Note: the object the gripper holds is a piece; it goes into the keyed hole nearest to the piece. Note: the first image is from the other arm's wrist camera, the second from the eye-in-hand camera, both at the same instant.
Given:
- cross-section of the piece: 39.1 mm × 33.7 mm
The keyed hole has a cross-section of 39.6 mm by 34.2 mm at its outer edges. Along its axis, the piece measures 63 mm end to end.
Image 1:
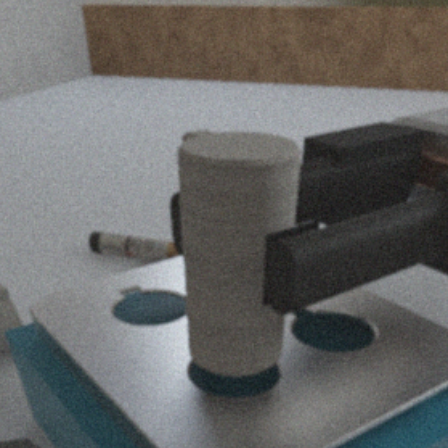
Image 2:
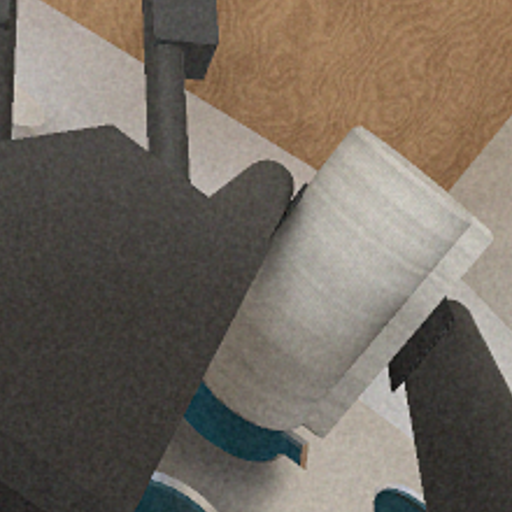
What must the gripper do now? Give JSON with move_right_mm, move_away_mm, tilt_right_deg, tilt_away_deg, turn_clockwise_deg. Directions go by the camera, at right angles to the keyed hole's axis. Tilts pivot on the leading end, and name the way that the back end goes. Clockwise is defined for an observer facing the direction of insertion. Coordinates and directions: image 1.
{"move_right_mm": -0.1, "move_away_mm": -0.1, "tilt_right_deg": 0, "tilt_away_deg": 0, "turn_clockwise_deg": 0}
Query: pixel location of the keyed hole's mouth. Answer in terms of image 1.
[234, 369]
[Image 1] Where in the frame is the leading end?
[235, 351]
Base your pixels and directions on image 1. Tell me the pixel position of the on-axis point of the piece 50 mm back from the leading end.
[238, 197]
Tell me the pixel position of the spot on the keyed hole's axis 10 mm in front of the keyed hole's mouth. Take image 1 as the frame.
[235, 344]
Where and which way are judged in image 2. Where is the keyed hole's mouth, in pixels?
[229, 399]
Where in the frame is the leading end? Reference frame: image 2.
[247, 377]
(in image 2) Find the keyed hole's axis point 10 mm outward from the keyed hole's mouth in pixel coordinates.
[254, 368]
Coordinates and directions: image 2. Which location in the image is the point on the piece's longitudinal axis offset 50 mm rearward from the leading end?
[379, 214]
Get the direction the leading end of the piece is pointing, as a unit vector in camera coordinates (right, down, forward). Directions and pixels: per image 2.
[-0.62, 0.77, 0.14]
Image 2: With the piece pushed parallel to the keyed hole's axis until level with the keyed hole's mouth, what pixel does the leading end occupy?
[229, 399]
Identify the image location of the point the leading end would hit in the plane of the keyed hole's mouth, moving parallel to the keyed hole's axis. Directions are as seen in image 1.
[234, 369]
